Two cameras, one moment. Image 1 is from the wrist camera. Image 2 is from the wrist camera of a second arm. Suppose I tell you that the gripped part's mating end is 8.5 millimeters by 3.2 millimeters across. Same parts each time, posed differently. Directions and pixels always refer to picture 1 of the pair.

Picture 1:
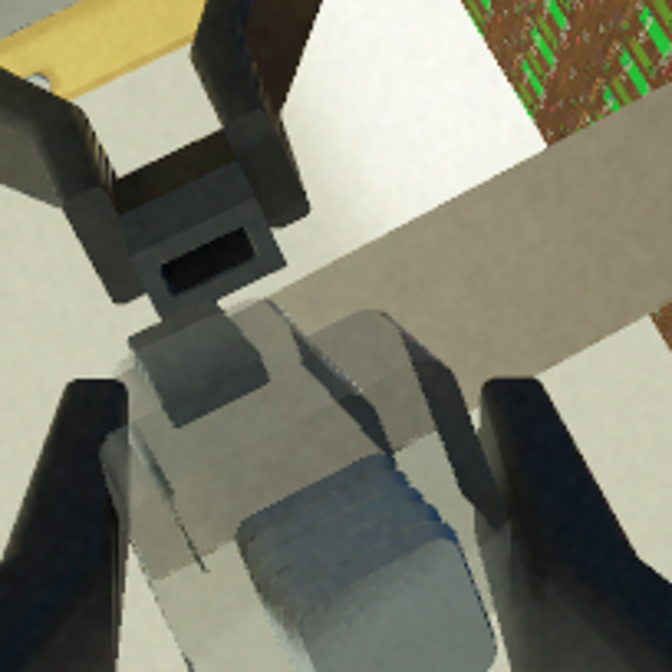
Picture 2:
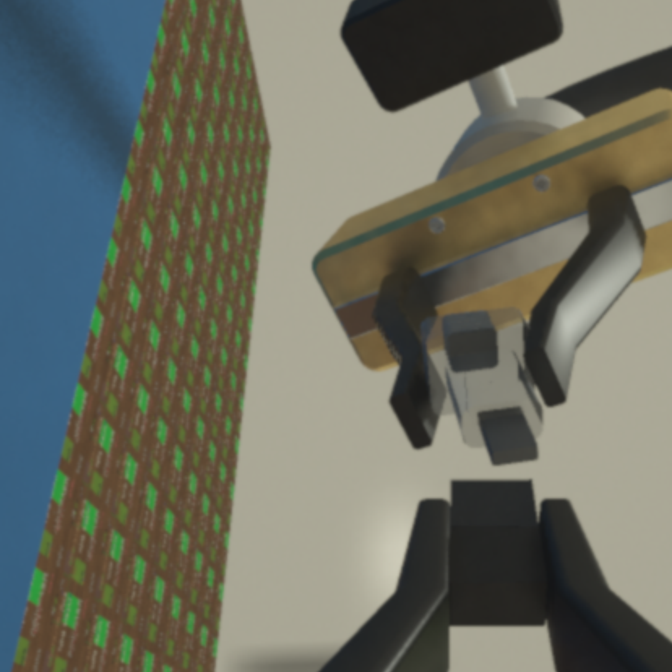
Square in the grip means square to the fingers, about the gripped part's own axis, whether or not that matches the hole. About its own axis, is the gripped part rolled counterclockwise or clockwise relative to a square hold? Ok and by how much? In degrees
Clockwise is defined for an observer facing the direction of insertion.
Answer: 22° counterclockwise

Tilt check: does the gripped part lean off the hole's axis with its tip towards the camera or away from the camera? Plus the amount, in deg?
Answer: 1° away
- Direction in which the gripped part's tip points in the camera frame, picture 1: [-0.28, -0.16, 0.94]

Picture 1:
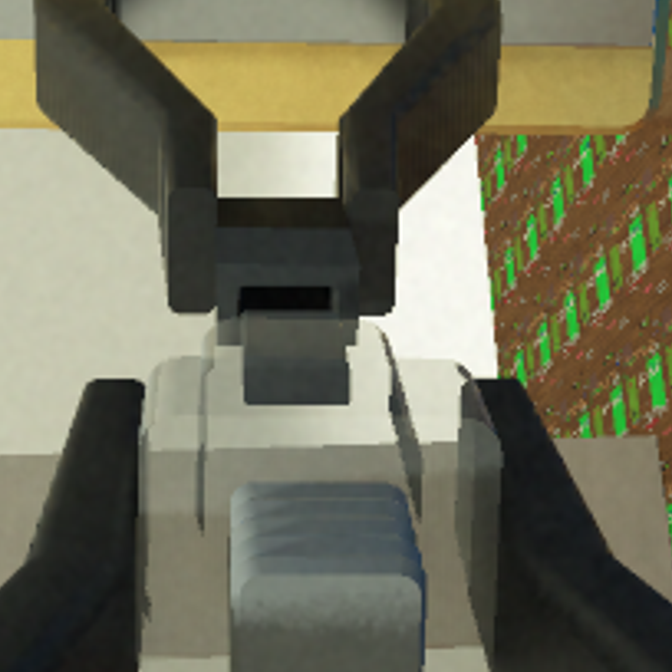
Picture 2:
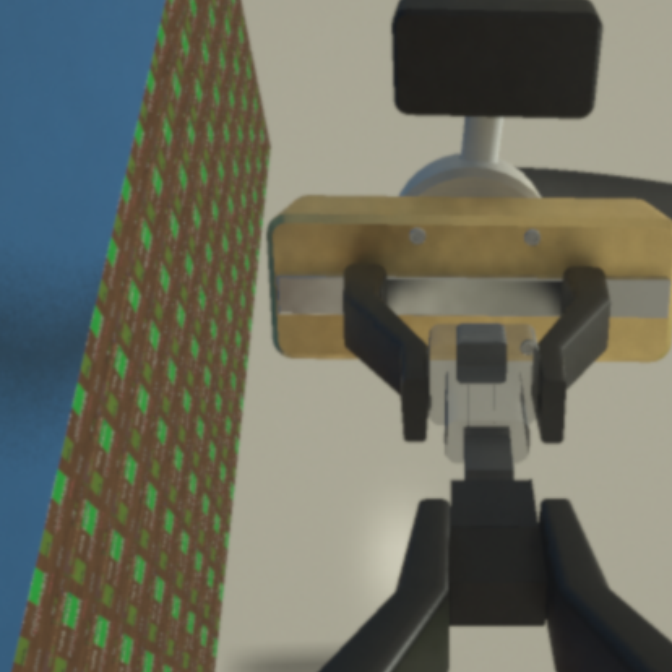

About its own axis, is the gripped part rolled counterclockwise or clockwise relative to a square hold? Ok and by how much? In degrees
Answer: 1° clockwise

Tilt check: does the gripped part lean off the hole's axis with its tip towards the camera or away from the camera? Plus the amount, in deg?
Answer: 0°
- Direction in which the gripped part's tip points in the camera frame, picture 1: [-0.02, -0.18, 0.98]

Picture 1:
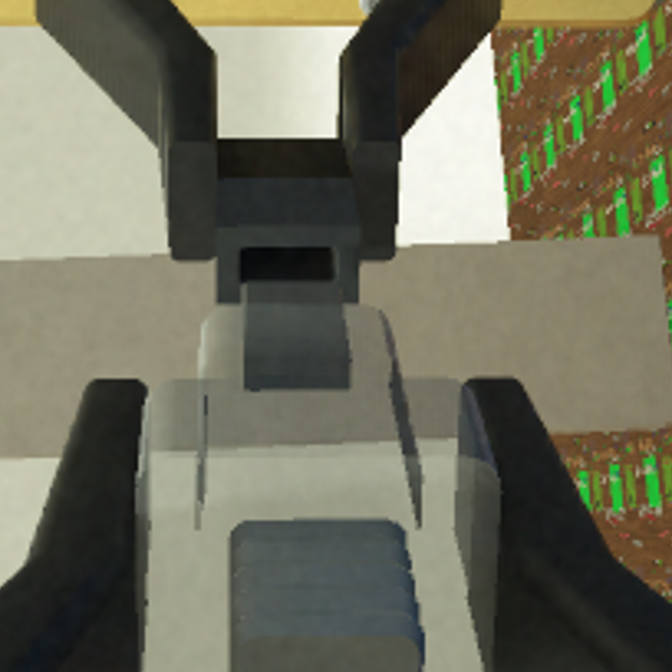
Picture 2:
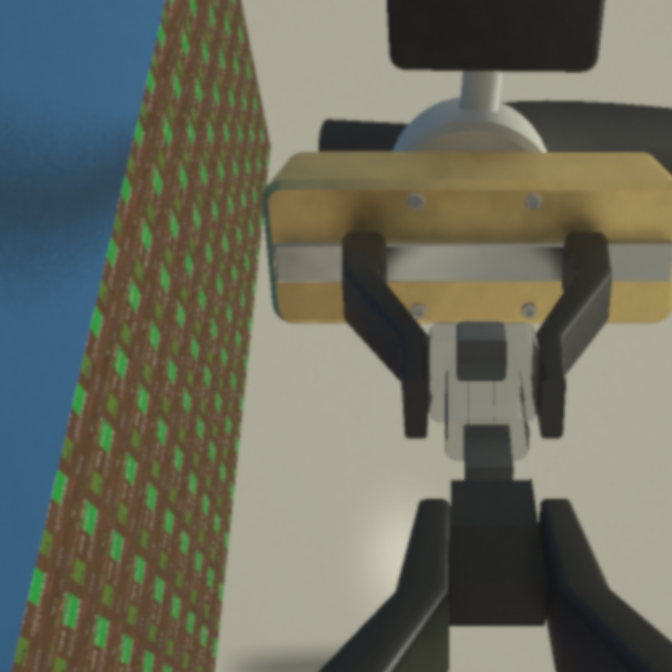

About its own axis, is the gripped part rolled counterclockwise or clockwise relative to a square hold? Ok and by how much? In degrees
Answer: 0°

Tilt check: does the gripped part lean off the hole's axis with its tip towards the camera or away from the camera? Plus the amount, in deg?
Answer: 0°
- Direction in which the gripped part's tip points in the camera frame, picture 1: [-0.02, -0.29, 0.96]

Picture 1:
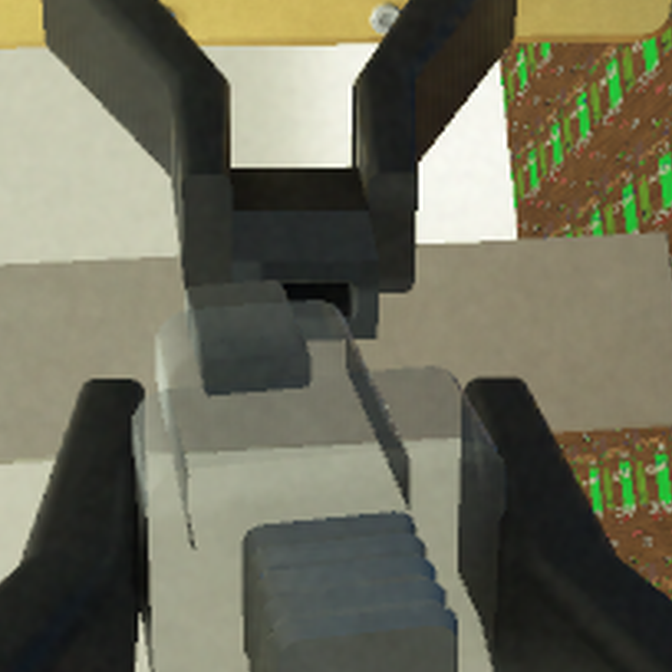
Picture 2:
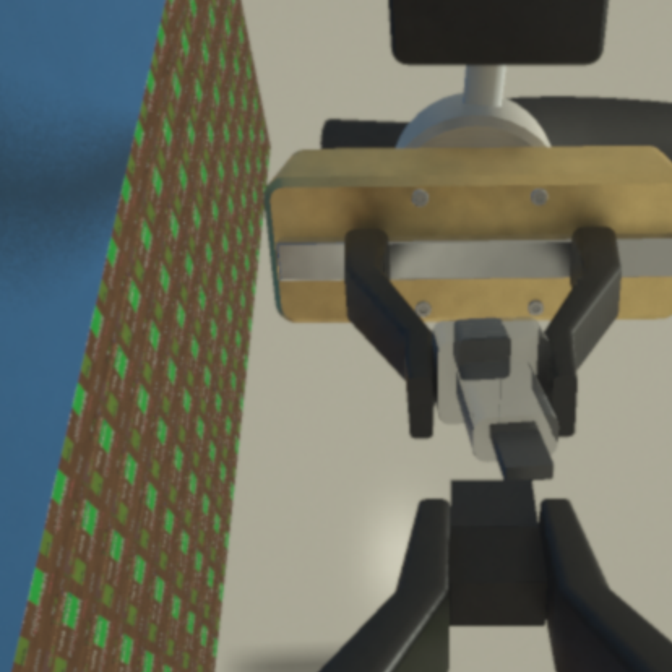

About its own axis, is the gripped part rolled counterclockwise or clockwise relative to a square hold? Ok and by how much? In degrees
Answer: 1° counterclockwise

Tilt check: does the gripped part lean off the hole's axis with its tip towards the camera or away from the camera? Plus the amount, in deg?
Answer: 0°
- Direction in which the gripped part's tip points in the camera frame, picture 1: [-0.16, -0.28, 0.95]

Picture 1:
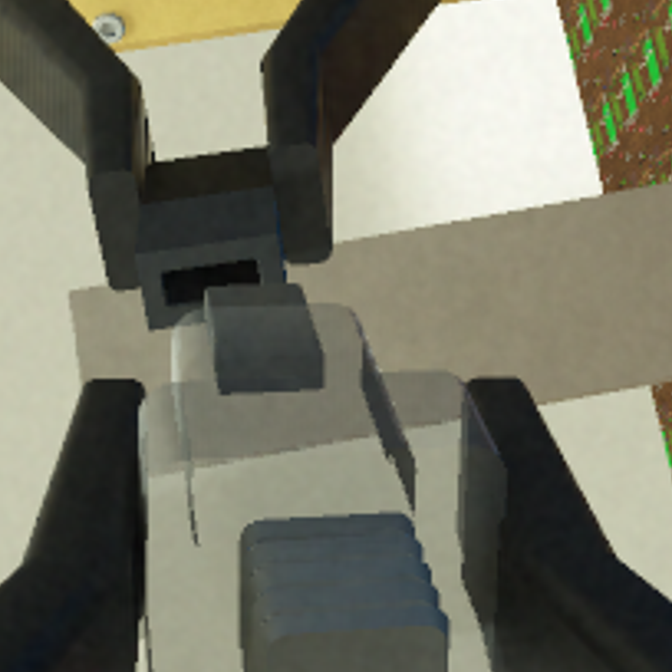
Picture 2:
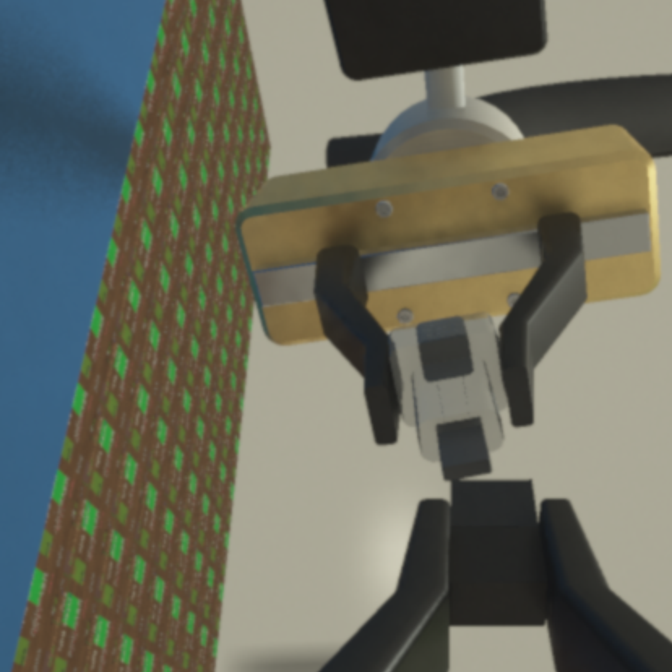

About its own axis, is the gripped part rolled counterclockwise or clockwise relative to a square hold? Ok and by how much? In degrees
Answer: 0°

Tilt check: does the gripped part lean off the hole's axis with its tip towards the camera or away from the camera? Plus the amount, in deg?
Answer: 0°
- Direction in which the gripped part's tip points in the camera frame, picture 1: [-0.11, -0.28, 0.95]
